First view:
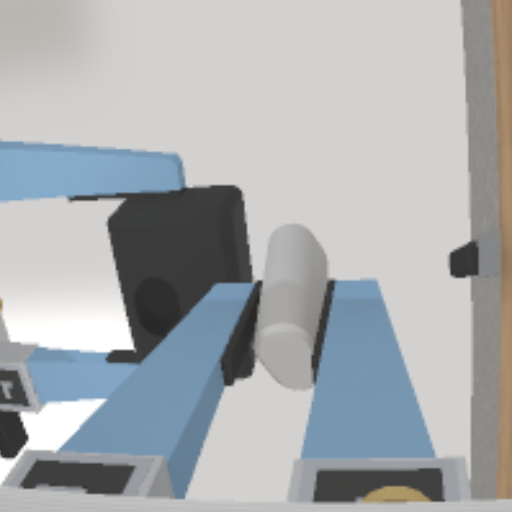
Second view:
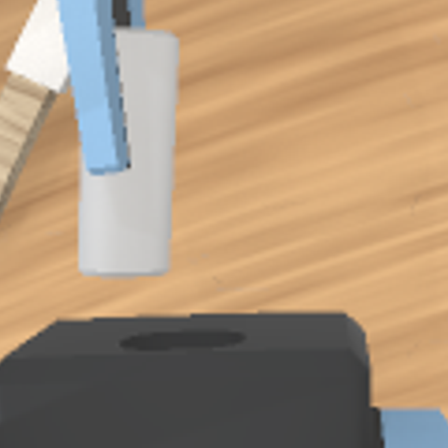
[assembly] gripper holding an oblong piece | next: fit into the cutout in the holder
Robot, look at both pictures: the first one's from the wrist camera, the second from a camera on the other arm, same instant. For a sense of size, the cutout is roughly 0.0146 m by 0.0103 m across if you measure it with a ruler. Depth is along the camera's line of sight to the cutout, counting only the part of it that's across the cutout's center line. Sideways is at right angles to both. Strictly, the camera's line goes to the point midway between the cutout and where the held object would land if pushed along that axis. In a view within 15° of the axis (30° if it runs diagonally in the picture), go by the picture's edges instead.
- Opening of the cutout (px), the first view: (157, 307)
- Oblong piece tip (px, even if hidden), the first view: (298, 250)
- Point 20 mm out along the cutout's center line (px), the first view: (131, 357)
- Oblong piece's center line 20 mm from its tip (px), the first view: (294, 306)
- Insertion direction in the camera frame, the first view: [0.01, -0.49, 0.87]
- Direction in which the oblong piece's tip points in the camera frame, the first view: [-0.04, -0.56, 0.83]
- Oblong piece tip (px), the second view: (123, 274)
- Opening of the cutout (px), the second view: (182, 340)
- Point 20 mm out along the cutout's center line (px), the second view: (173, 160)
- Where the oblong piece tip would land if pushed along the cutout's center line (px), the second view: (125, 298)
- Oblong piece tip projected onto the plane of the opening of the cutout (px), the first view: (299, 243)

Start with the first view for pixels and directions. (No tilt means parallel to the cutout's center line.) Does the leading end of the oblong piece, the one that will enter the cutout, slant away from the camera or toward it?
toward

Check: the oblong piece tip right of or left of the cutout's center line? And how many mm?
23 mm right

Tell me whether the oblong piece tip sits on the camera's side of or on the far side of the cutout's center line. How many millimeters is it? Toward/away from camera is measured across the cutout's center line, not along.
27 mm to the camera's side

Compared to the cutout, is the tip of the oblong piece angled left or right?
Left.

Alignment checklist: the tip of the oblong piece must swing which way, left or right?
right

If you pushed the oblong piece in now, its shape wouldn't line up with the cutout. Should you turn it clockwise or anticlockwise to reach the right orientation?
Turn it clockwise.

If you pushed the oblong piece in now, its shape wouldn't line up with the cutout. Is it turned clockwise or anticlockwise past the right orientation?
It's turned anticlockwise past it.

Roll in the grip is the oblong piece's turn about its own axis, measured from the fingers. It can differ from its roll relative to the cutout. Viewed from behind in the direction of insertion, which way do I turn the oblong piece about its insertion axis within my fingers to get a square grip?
Clockwise

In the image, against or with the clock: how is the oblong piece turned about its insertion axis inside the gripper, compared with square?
against the clock

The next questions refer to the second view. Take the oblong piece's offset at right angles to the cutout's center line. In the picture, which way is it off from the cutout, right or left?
left

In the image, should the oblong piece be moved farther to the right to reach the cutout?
Yes

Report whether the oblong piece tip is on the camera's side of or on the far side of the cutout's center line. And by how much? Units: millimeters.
34 mm to the far side

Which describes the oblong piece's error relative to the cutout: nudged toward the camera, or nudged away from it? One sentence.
It's nudged away from the camera.
